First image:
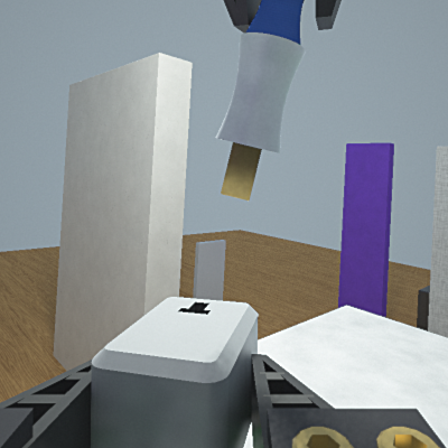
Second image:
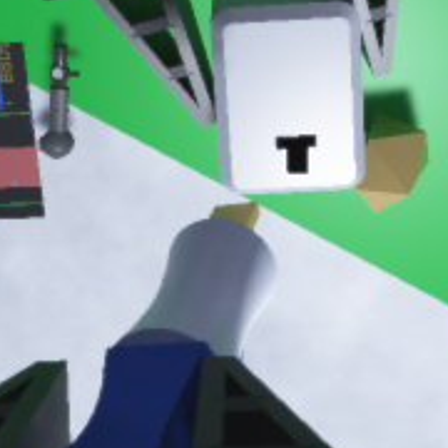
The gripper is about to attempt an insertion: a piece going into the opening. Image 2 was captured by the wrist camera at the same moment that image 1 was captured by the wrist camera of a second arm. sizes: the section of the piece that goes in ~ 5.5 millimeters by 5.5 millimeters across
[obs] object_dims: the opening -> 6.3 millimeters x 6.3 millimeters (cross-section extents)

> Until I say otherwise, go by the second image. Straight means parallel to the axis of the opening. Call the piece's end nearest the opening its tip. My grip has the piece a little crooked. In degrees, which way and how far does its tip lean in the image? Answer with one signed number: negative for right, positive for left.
-14°
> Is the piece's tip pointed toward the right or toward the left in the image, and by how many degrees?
Toward the right, 14°
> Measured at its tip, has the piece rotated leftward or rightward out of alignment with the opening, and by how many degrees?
Rightward, 14°
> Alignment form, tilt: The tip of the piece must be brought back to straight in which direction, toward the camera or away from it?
The tip must be brought back 2° toward the camera.
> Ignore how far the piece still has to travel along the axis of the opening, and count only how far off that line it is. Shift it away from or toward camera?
Away
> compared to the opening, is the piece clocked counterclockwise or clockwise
counterclockwise
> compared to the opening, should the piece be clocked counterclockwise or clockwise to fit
clockwise
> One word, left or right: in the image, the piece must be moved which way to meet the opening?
right
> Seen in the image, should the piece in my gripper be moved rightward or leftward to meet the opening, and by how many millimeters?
Rightward, 8.4 mm
